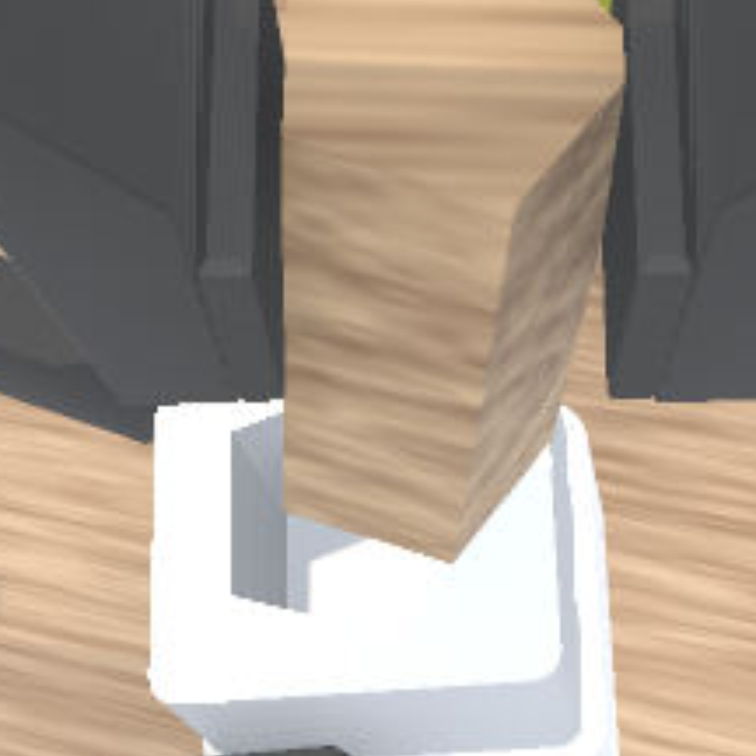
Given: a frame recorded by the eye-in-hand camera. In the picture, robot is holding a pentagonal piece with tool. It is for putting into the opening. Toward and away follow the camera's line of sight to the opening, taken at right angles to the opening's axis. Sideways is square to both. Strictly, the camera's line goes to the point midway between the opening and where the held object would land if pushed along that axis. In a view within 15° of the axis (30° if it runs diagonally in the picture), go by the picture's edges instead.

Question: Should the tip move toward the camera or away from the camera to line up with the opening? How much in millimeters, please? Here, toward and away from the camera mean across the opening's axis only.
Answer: away, 4.4 mm
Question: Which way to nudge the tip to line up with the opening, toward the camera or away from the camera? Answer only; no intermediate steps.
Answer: away
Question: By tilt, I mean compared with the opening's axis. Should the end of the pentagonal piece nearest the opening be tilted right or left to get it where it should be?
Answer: right
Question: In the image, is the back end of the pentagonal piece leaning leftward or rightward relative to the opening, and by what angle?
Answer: Rightward, 14°
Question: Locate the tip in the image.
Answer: (405, 436)
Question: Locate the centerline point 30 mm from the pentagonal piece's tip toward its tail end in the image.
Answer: (440, 123)
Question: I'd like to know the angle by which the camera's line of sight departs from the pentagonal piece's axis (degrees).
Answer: 28°
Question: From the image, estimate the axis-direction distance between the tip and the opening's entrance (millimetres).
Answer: 15.6 mm
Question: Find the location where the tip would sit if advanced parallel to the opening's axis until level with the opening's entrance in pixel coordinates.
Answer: (443, 524)
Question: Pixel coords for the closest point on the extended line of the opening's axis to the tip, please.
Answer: (301, 413)
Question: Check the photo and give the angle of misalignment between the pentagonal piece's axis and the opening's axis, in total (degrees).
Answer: 14°
